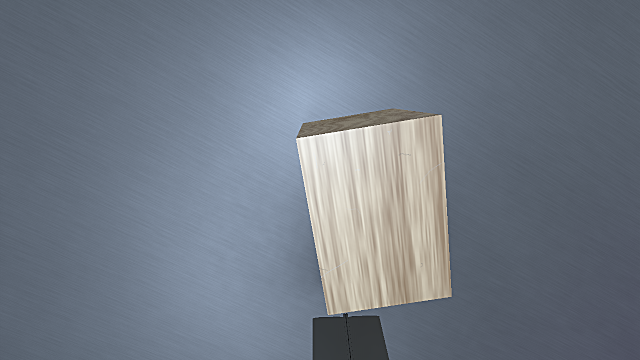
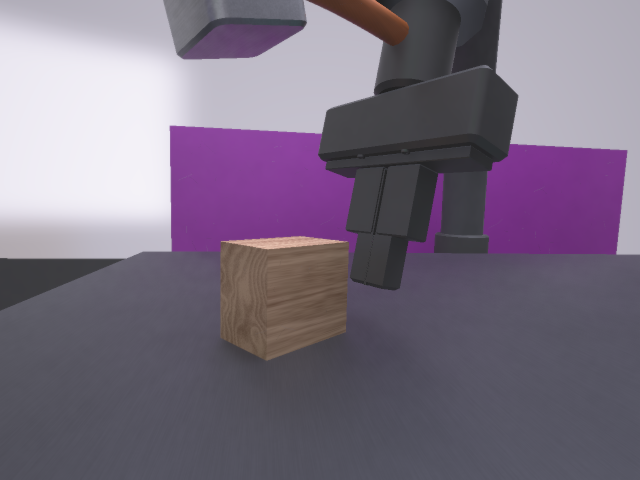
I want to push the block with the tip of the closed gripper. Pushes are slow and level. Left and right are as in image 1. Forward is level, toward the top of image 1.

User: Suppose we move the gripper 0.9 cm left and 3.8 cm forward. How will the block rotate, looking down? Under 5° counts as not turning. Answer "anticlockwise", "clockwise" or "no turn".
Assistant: clockwise

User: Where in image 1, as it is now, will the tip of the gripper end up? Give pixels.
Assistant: (324, 242)

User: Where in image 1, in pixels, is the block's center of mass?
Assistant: (365, 196)
